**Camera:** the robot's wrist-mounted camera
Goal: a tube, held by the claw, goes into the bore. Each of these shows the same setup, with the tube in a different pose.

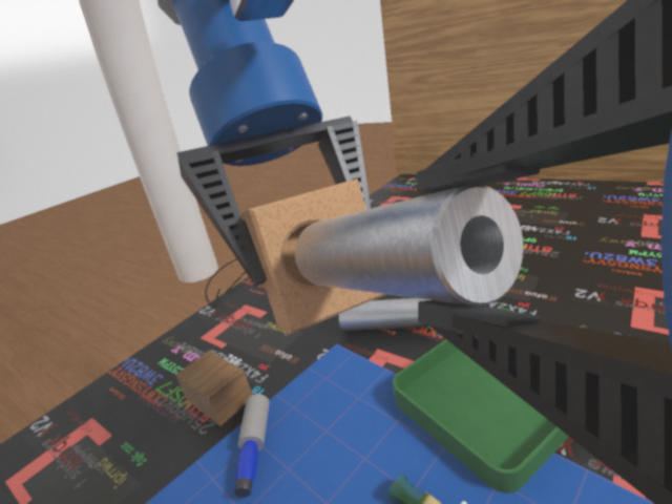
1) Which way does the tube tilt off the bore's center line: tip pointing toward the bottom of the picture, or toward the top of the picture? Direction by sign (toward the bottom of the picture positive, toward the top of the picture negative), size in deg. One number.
2

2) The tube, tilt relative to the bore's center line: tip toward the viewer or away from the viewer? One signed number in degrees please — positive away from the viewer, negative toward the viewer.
-3

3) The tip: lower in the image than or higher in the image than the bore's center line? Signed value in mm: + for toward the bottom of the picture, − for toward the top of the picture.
-0.8

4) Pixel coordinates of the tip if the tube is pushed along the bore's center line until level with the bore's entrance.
(318, 253)

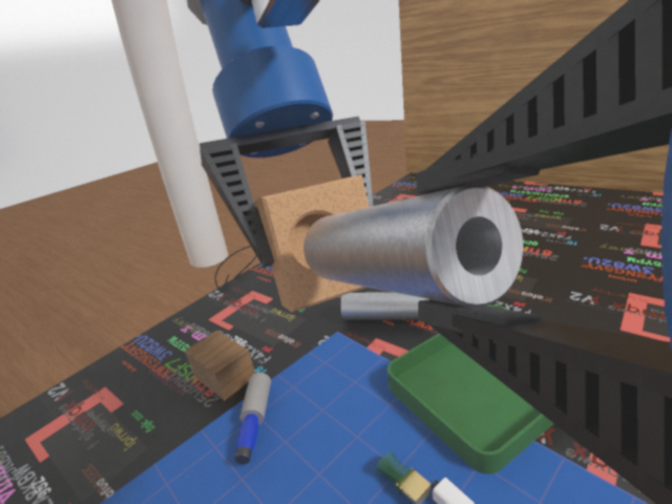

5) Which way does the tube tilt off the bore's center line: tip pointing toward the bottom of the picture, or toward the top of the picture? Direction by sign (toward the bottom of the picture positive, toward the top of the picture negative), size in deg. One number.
2

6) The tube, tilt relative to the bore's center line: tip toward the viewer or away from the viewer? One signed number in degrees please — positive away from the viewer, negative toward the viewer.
-1

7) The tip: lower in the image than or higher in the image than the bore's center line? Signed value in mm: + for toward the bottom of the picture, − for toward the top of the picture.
2.9

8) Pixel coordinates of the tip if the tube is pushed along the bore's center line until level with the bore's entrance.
(315, 246)

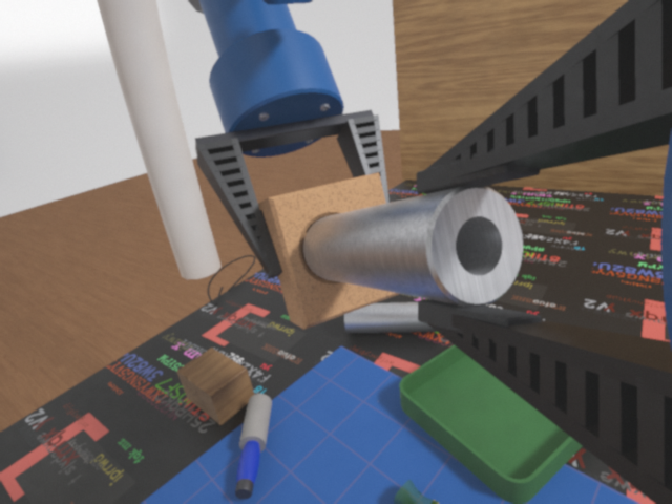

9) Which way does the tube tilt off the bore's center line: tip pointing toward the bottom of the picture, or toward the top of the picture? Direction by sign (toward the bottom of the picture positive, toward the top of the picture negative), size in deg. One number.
0

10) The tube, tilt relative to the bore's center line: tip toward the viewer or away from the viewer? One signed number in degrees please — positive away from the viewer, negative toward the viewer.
0

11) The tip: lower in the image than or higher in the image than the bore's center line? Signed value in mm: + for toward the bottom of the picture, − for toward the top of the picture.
0.0

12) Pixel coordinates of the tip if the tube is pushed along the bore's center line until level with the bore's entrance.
(333, 248)

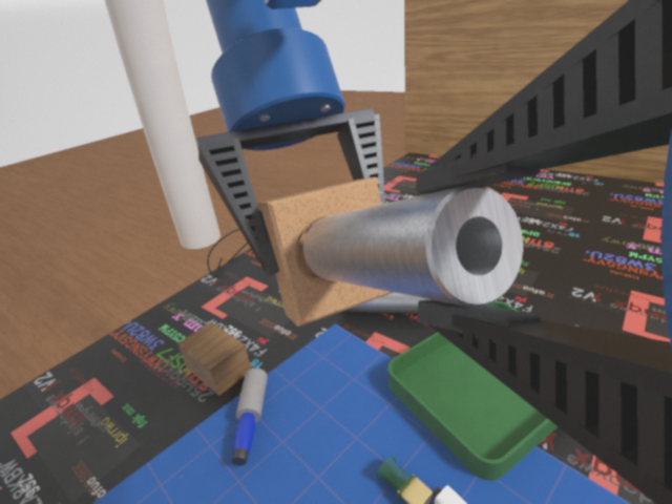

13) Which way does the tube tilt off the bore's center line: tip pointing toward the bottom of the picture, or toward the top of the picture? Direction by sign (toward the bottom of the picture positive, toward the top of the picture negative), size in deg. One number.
6

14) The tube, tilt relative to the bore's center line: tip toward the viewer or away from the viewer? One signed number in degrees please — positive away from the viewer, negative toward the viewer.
2

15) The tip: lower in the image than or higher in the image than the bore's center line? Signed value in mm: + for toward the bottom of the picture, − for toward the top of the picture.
-2.2

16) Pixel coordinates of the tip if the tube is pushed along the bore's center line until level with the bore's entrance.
(326, 246)

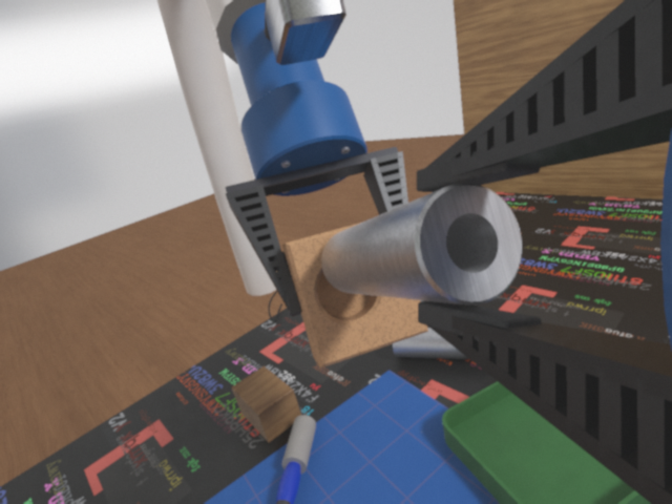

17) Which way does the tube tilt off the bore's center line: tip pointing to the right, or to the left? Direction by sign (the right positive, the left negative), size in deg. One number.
-4

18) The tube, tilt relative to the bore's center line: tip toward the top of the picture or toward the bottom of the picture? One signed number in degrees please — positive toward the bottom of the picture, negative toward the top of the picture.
3

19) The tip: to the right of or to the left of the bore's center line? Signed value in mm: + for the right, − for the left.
0.9

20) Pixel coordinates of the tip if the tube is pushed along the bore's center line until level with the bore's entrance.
(350, 261)
